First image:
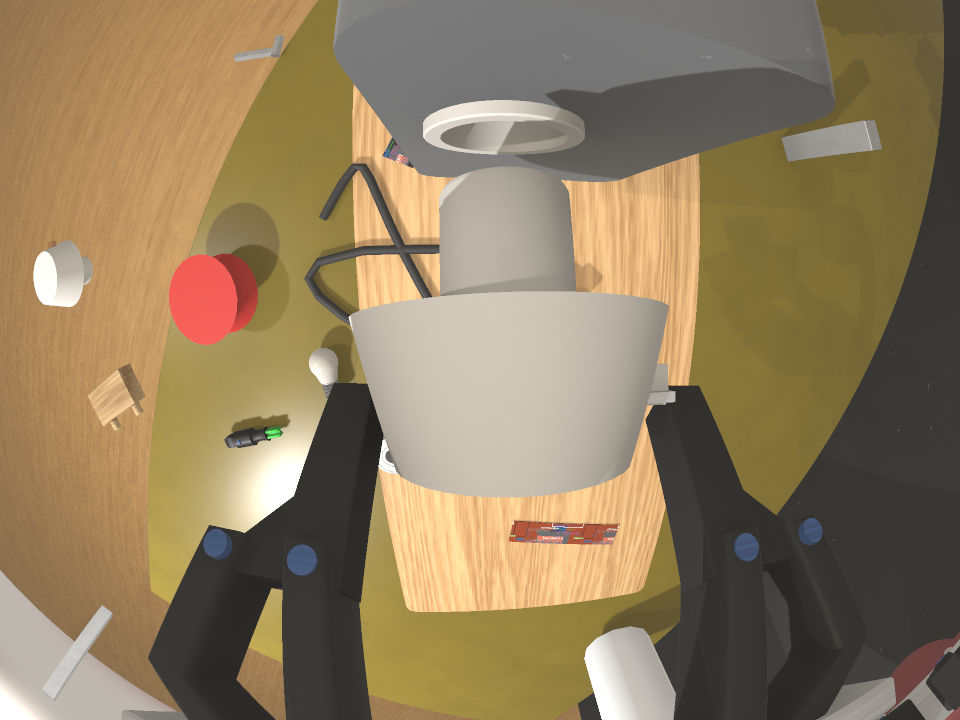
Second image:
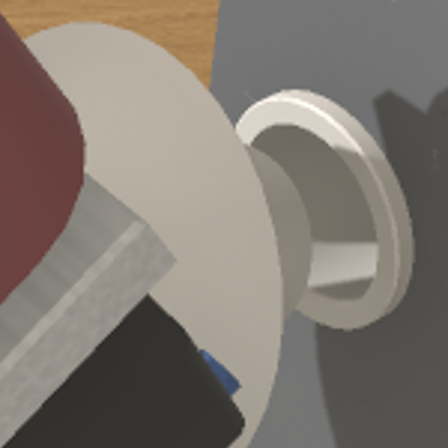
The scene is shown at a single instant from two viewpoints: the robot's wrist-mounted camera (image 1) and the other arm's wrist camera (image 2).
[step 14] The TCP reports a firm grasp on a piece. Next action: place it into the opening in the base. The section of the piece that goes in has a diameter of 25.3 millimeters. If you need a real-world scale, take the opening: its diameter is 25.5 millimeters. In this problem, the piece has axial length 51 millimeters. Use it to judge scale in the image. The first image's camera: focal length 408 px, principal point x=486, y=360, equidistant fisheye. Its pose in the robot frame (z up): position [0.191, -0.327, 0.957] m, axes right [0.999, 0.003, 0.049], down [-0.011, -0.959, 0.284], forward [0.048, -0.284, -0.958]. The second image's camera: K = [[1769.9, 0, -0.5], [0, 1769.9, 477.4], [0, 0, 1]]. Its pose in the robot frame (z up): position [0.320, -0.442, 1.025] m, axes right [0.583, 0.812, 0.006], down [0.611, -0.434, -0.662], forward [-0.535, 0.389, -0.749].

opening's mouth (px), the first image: x=503, y=138
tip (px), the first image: x=504, y=193
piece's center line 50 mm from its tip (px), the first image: x=513, y=452
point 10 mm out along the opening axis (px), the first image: x=503, y=185
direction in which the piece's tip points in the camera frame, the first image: [-0.03, -1.00, -0.01]
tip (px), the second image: x=239, y=239
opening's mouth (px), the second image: x=307, y=216
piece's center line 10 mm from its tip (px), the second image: x=184, y=252
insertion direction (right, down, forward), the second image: [0.81, -0.43, 0.39]
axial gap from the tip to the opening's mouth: 11.9 mm
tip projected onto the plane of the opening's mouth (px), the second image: x=309, y=204
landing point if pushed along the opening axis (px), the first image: x=504, y=136
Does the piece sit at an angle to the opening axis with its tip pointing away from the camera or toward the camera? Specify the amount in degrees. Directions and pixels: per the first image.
away, 16 deg
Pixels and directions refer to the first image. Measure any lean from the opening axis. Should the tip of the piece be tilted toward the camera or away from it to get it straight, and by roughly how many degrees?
Toward the camera, 16°
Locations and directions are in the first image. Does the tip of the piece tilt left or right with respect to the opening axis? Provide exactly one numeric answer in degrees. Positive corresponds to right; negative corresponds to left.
-3
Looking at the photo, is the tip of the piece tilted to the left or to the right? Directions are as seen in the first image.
To the left.
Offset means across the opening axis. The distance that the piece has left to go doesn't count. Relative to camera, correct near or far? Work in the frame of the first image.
Far
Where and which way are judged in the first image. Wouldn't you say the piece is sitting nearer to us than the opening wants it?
Yes
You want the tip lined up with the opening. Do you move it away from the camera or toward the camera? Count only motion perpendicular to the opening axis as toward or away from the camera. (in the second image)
away
